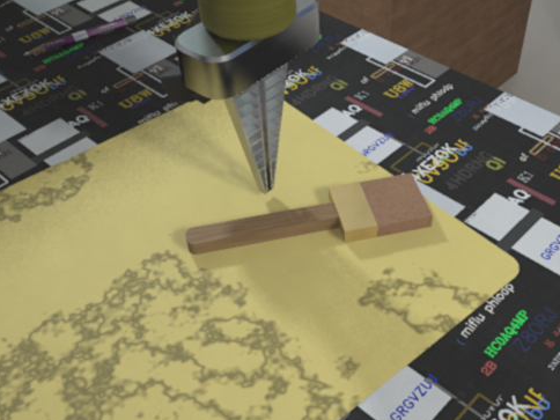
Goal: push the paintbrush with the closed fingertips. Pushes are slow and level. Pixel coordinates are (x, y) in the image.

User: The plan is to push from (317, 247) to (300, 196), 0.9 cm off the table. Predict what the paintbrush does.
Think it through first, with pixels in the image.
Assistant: In the image, it goes mostly up.
The center of mass is at (334, 214).
The push's line passes left of the center of mass.
Pushing up, left of the center of mass, turns it clockwise.
Answer: It slides, and turns clockwise by about 30° (seen from above).
